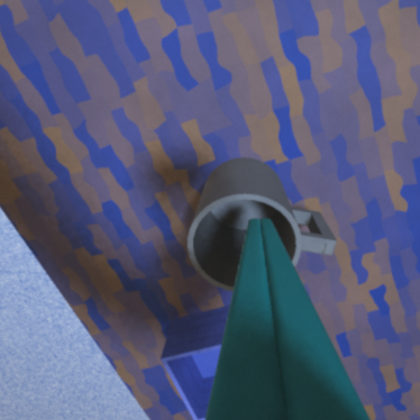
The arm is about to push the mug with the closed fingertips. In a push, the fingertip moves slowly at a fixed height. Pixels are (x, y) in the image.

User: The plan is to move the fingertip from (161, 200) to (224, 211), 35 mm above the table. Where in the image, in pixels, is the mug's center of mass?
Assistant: (251, 214)

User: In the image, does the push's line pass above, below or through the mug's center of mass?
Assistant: Through it

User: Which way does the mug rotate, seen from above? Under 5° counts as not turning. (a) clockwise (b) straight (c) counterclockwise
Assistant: b
